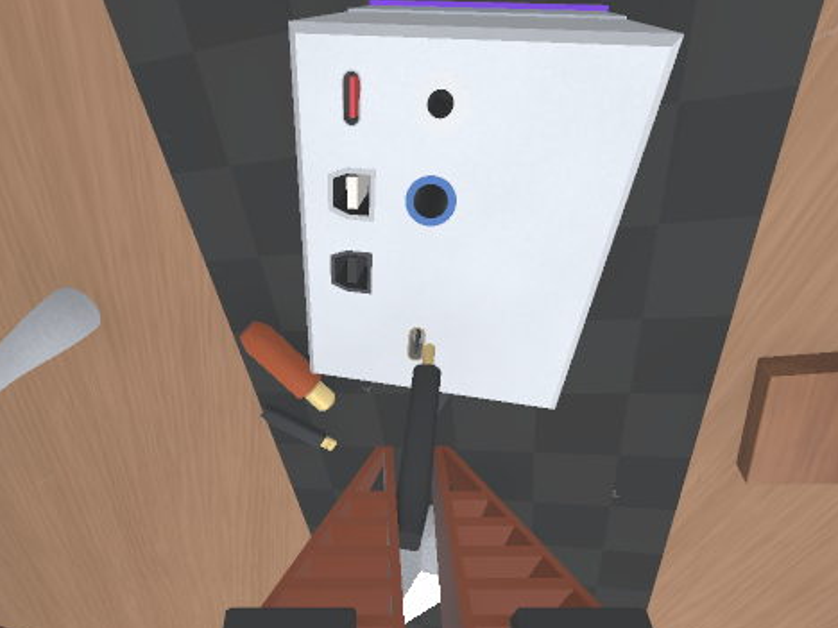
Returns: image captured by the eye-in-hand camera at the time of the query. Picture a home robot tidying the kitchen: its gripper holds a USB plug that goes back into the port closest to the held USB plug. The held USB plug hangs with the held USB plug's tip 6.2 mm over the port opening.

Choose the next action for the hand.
Swing the USB plug's tail end 3 deg left and 11 deg to the near side, pivoting on its leading end. Move the USB plug 3.3 mm left and 2.1 mm to the far side. Then slide it straight in.
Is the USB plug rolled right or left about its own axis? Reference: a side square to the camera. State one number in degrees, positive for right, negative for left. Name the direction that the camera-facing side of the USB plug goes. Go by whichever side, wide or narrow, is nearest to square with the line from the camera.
+1
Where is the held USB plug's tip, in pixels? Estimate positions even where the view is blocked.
[428, 355]
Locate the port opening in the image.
[416, 344]
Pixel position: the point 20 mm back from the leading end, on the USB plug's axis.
[420, 429]
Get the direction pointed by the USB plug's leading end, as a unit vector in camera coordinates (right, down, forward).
[0.17, -0.74, 0.65]
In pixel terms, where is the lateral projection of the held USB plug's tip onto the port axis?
[412, 359]
